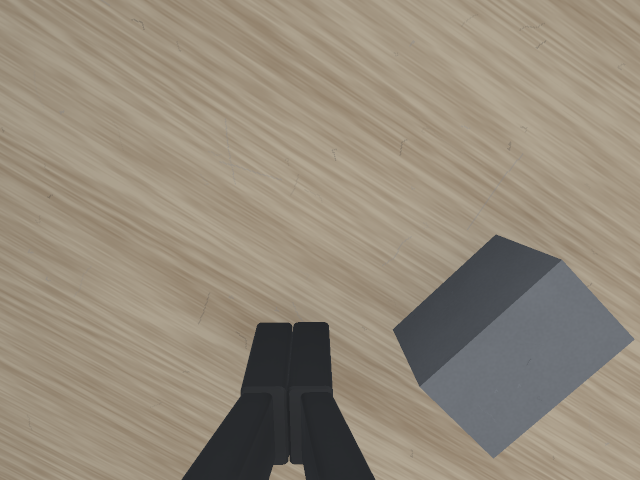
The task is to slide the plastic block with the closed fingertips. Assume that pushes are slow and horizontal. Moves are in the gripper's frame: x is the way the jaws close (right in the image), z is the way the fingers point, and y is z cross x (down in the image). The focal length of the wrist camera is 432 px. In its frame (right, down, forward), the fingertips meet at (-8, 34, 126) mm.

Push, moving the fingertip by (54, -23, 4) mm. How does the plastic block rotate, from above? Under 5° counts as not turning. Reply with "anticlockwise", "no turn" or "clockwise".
clockwise
